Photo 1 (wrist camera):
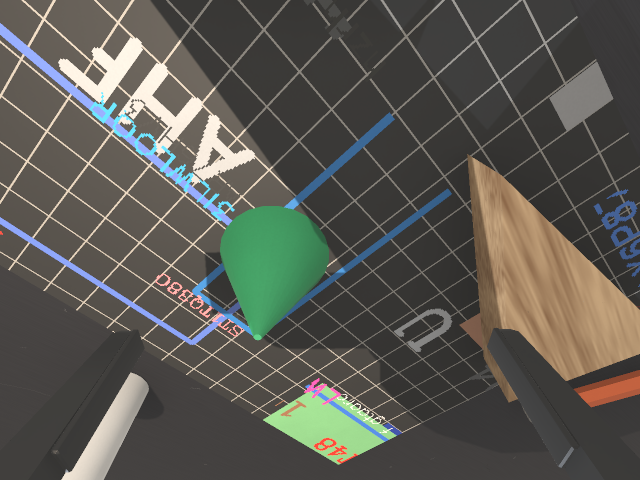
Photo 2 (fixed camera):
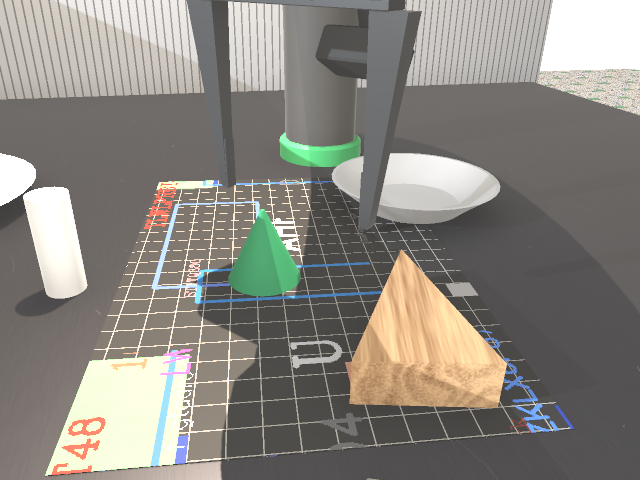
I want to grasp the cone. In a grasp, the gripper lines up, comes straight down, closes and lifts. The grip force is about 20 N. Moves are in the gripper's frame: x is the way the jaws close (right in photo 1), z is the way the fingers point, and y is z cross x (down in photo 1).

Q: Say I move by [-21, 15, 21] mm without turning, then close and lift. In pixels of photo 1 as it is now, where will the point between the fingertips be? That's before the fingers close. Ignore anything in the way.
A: [261, 325]

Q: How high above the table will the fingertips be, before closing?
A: 34 mm

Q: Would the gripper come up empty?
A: Yes.
